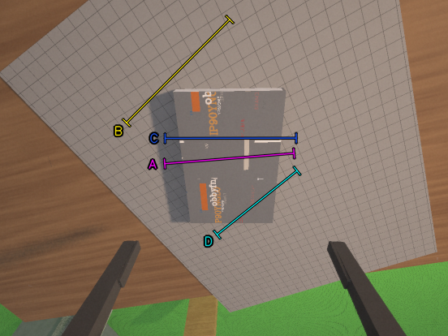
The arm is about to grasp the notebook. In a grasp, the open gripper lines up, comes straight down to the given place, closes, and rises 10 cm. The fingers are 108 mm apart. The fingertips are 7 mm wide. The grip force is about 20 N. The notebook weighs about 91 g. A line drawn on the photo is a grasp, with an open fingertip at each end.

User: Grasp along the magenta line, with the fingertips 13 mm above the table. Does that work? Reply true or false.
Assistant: false
